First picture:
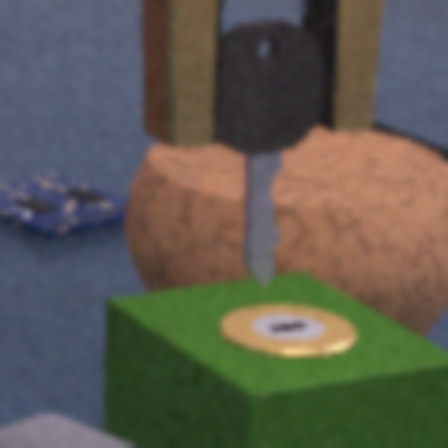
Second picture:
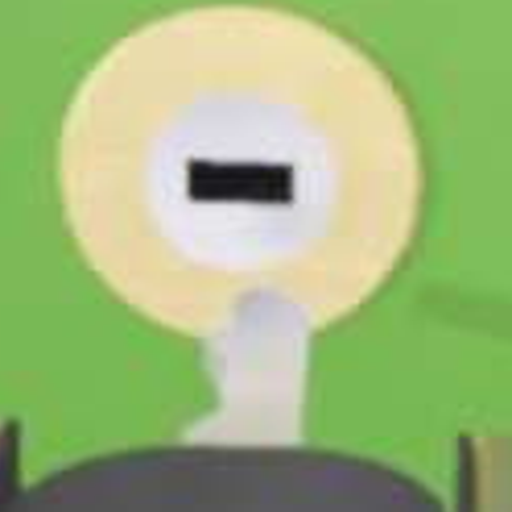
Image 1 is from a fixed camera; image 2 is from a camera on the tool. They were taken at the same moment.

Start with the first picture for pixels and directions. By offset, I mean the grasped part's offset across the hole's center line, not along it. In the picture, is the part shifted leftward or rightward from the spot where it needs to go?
It's shifted leftward.

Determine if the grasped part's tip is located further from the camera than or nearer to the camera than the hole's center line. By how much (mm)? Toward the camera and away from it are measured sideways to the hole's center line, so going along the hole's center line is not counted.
3.8 mm further

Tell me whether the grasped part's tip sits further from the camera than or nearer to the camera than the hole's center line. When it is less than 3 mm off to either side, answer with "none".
further

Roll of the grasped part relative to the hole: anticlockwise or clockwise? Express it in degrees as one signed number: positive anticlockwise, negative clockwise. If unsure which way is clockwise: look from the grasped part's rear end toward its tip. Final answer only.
0.0
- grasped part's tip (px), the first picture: [262, 281]
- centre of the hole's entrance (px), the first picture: [288, 327]
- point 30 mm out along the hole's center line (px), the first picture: [292, 157]
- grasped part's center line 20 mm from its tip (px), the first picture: [263, 169]
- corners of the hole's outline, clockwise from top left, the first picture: [266, 327], [300, 322], [310, 327], [275, 332]
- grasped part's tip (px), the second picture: [261, 303]
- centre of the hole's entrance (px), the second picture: [240, 182]
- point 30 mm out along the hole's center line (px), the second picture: [193, 377]
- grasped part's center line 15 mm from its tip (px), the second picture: [247, 406]
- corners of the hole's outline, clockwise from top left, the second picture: [185, 158], [295, 162], [294, 206], [186, 202]
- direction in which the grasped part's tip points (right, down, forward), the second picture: [-0.10, -0.36, 0.93]
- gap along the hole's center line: 6.6 mm
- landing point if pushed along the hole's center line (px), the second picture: [268, 264]
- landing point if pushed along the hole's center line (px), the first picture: [261, 318]

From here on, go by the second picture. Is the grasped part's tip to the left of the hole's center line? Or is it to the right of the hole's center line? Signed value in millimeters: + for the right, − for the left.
+2.9
